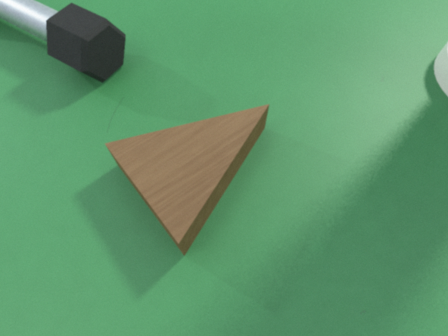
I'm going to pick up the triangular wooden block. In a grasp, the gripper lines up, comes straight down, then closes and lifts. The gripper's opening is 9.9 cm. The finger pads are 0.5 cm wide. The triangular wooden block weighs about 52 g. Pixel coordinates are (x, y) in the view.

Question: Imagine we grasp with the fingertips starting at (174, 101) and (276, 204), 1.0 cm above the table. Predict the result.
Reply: It's held firmly, and lifts cleanly.
